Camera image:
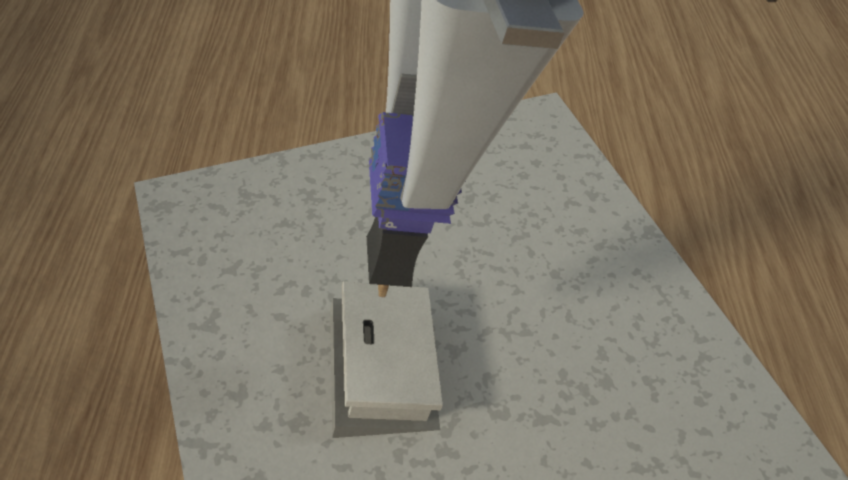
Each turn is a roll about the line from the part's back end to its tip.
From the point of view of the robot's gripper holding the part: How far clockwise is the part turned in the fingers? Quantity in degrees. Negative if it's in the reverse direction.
5.4
